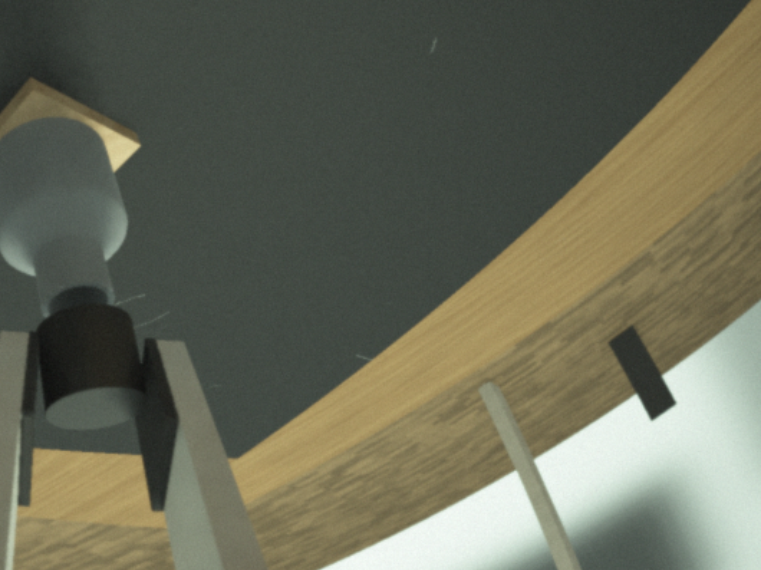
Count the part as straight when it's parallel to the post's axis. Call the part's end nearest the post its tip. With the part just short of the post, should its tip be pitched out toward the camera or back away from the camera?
Back away from the camera
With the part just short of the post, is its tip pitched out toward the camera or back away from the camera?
Out toward the camera
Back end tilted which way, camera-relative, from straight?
Away from the camera.
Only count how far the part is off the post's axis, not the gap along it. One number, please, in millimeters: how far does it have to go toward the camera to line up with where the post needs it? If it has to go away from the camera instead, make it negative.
-3.7 mm
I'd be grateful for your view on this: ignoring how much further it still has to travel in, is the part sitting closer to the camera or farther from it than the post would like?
closer
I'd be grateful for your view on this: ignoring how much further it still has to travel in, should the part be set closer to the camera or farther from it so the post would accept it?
farther
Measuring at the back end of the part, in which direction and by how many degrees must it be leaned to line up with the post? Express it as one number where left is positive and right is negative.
-3°
